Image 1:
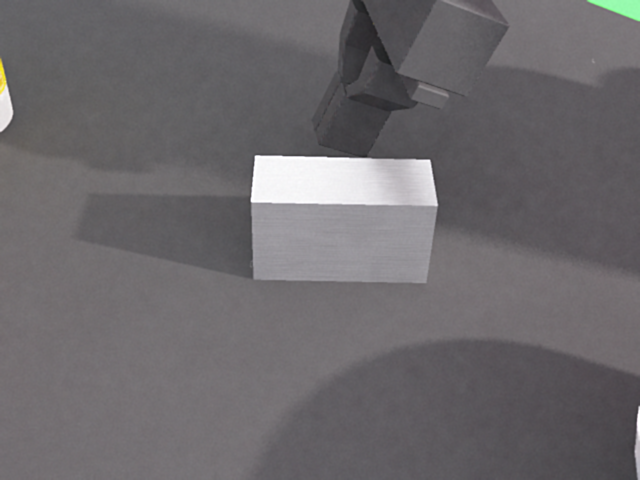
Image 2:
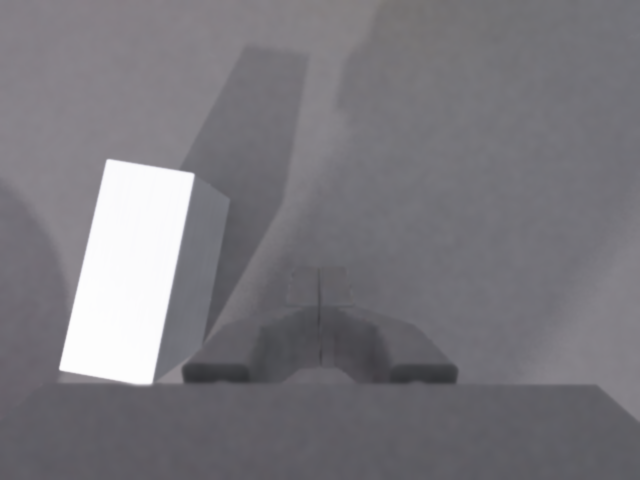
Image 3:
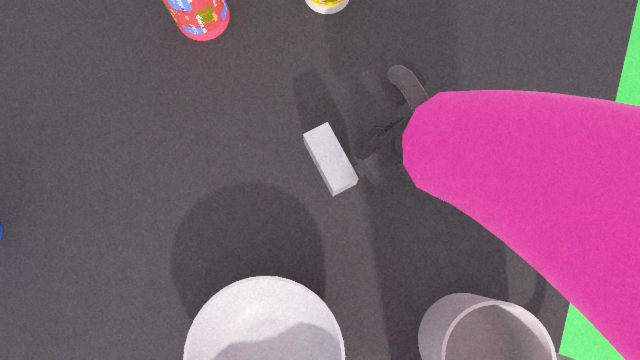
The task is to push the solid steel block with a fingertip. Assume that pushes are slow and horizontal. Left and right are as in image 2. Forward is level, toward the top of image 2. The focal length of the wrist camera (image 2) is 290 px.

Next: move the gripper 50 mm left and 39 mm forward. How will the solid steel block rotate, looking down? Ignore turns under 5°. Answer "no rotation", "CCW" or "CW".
CCW

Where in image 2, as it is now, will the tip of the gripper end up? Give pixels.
(187, 189)

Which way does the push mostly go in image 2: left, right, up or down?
left

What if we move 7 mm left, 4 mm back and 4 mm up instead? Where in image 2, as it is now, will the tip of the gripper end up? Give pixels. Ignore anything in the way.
(300, 306)
